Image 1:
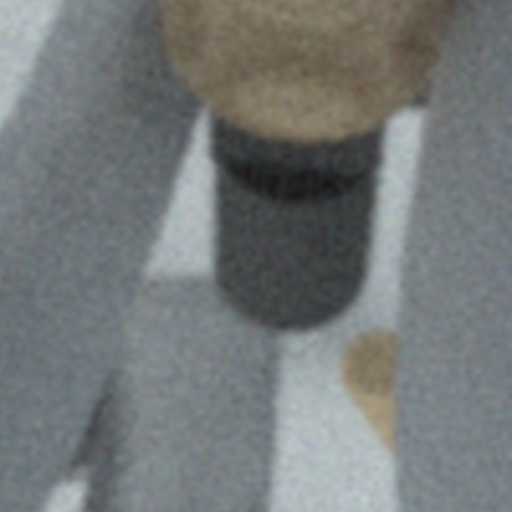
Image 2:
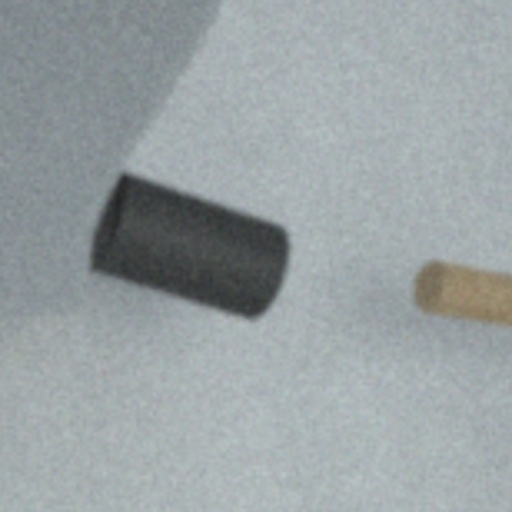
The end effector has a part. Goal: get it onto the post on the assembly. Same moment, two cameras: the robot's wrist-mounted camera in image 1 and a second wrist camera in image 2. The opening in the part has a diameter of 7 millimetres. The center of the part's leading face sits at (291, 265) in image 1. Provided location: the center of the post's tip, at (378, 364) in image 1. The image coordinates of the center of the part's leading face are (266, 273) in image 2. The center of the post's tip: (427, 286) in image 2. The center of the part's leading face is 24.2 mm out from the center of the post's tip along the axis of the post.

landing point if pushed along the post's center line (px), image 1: (354, 362)
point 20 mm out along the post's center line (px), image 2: (295, 262)
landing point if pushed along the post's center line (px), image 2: (429, 301)
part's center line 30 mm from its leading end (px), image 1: (305, 45)
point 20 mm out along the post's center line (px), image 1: (329, 286)
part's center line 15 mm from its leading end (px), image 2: (144, 233)

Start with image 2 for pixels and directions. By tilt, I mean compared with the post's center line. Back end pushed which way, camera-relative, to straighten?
Toward the camera.

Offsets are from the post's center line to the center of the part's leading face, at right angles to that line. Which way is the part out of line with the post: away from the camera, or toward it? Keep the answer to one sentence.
It is out of line toward the camera.

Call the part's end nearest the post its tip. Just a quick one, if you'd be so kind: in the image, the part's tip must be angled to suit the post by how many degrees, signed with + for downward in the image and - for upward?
-8°

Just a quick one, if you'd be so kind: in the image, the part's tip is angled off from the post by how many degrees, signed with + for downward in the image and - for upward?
+8°

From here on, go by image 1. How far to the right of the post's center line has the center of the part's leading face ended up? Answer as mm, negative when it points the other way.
-1.9
